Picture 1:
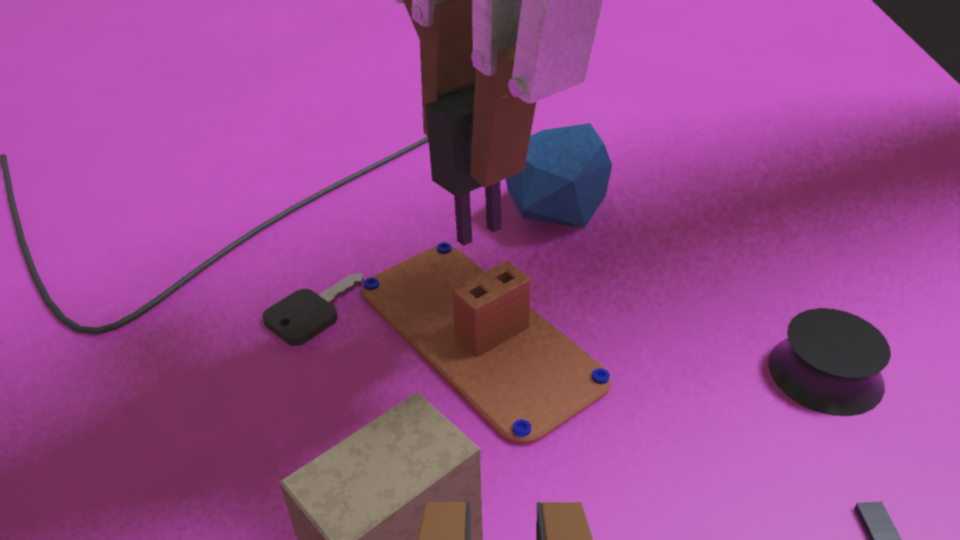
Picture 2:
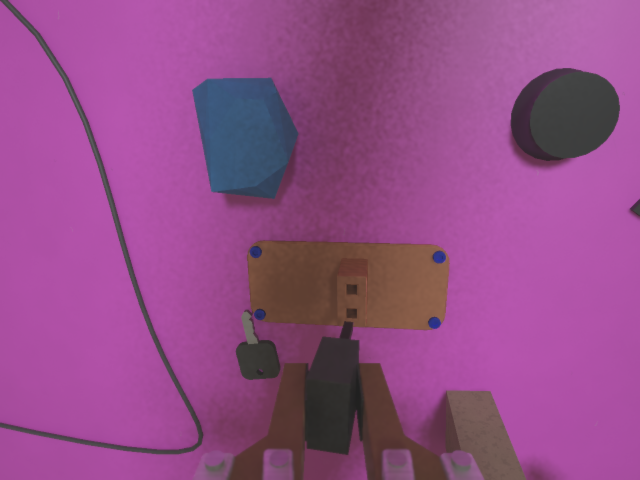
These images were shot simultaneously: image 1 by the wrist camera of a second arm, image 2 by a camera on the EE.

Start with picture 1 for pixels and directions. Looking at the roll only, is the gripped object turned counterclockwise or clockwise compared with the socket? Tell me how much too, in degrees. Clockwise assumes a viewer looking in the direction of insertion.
1° clockwise
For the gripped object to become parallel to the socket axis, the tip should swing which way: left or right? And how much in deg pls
1° left
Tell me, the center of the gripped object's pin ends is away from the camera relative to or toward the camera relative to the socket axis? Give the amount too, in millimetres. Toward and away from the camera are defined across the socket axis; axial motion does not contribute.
3.1 mm toward
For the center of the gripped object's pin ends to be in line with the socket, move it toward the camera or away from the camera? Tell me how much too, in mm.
3.1 mm away
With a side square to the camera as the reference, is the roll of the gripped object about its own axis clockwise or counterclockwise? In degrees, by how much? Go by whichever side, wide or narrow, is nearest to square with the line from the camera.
35° counterclockwise
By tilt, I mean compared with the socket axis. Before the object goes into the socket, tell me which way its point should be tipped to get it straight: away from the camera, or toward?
Away
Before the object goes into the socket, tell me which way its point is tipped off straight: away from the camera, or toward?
Toward
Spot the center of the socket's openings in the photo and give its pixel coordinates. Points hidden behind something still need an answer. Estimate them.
(491, 283)
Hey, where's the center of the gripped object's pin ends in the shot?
(479, 234)
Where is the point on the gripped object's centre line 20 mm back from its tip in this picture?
(477, 181)
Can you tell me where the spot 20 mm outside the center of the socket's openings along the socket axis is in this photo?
(491, 237)
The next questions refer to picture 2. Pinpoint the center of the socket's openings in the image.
(351, 302)
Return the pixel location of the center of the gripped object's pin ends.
(348, 338)
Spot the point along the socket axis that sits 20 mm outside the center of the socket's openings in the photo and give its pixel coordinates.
(348, 323)
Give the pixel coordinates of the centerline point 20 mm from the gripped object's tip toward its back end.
(341, 366)
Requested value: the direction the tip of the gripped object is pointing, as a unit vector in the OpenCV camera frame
[0.20, -0.27, 0.94]
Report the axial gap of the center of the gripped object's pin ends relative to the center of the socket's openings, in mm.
23.7
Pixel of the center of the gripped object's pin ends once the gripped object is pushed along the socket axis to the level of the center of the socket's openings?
(351, 312)
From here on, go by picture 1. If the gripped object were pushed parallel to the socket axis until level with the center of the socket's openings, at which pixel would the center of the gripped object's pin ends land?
(480, 289)
